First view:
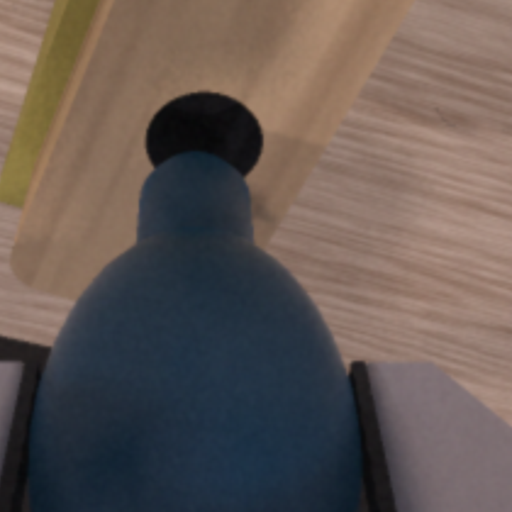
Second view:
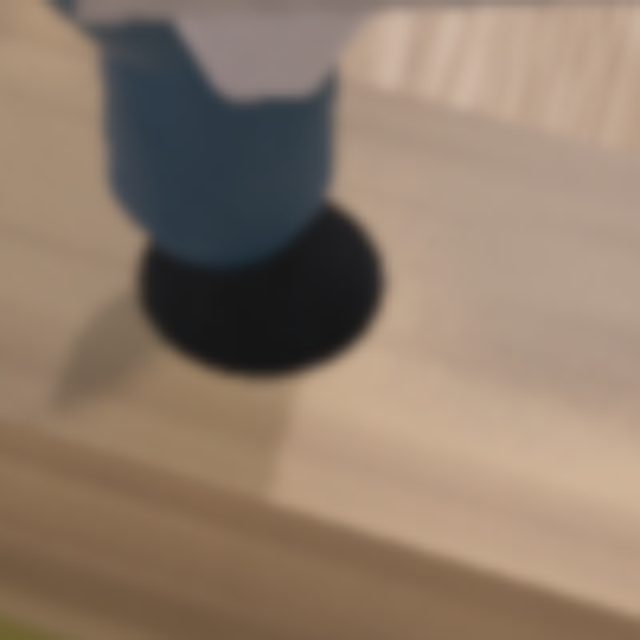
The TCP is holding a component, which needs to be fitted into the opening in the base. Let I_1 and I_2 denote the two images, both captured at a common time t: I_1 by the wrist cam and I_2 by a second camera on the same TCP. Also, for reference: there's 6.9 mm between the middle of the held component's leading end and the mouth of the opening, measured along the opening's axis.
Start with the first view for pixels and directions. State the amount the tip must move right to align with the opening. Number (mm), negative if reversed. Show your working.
Tip at [195, 186], opening at [204, 143]
Gap along the axis ≈ 6.9 mm
Pushed straight in, it lands at [195, 158]
Its miss has a component of 9.2 px left
Scale that way ≈ 7.06 px/mm
Offset = 9.2 / 7.06 = 1.3 mm
So: +1.3
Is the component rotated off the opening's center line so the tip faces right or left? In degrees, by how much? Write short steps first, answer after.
Tip at [195, 186]
30 mm back along its center line: [195, 348]
If it were straight, that would be at [195, 348]
The difference has a component of 0.0 px left
At about 9.21 px/mm, that's 0.0 / 9.21 = 0.0 mm
Its back end leans asin(0.0 / 30) = 0° that way
So: 0°
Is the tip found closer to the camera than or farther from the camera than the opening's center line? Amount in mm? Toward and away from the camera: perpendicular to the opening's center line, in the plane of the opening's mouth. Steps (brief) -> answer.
The first view: tip at [195, 186], opening at [204, 143]
The second view: tip at [220, 196], opening at [261, 277]
Let g be the gap along the axis, d the offset away from the first view's camera, and s the offset to the right in the first view
s ≈ -1.3 mm
In the first view it looks 5.9 mm out along the axis: 0.54 g + 0.84 d + 0.01 s = 5.9
In the second view it looks 5.2 mm out along the axis: 0.63 g - 0.06 d - 0.78 s = 5.2
Solving: g = 6.9 mm, d = 2.6 mm
So: 2.6 mm farther
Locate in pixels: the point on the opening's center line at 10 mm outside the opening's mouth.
[204, 184]
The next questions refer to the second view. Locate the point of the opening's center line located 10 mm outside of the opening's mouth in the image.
[261, 178]
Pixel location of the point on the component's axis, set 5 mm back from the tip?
[220, 144]
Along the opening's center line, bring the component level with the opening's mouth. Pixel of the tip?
[221, 264]
